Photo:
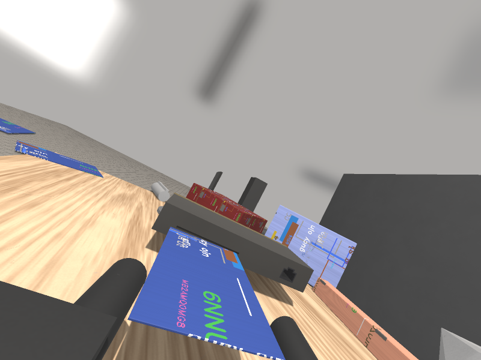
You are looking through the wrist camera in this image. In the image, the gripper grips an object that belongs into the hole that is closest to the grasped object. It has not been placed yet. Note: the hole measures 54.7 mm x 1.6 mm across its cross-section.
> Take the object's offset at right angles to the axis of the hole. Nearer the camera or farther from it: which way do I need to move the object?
Farther from it.
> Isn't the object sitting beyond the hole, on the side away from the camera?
No
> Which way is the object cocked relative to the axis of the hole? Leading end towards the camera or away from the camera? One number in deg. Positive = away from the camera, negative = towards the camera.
0
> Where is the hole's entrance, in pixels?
[208, 240]
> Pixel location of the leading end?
[204, 240]
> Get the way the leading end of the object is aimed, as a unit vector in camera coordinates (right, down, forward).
[-0.22, -0.06, 0.97]
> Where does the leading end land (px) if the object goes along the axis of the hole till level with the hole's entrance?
[204, 238]
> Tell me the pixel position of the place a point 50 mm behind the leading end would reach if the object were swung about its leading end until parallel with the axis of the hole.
[207, 278]
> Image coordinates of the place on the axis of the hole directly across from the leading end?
[209, 243]
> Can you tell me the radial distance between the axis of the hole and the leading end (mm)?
4.3 mm
